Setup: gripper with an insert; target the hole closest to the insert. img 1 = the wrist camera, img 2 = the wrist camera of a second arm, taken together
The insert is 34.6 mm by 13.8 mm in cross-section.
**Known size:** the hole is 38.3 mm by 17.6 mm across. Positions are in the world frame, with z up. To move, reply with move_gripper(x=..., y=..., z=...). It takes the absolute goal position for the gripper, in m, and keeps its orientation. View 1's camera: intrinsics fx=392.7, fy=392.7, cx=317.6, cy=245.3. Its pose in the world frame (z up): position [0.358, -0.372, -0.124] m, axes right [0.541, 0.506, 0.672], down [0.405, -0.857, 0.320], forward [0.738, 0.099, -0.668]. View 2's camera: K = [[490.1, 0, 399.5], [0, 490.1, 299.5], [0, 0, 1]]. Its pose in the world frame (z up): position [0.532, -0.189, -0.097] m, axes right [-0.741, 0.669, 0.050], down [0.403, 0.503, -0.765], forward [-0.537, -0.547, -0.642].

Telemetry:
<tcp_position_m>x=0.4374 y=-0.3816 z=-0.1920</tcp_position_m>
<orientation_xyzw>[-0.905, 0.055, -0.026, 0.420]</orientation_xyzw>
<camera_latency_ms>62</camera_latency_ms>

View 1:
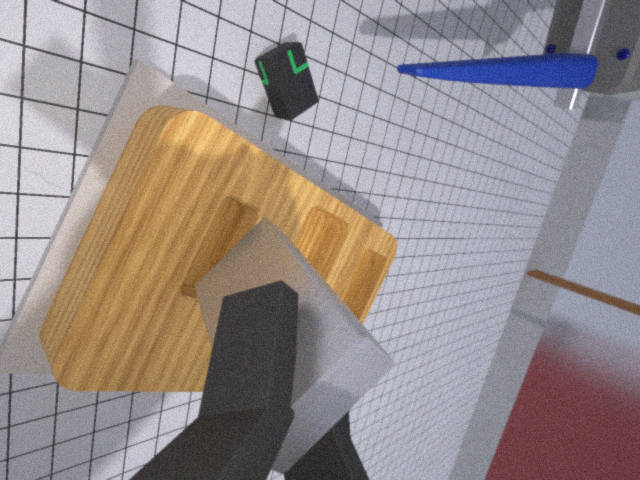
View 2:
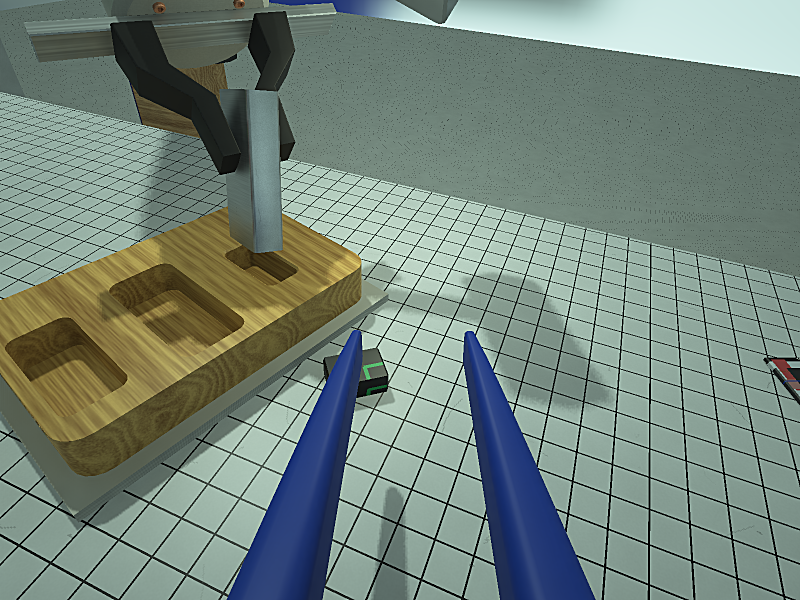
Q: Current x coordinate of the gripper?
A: 0.4374 m
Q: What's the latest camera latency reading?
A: 62 ms
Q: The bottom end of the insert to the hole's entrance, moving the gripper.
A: move_gripper(x=0.4366, y=-0.3822, z=-0.2037)
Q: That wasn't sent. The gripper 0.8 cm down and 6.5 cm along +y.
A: move_gripper(x=0.4374, y=-0.3166, z=-0.2000)
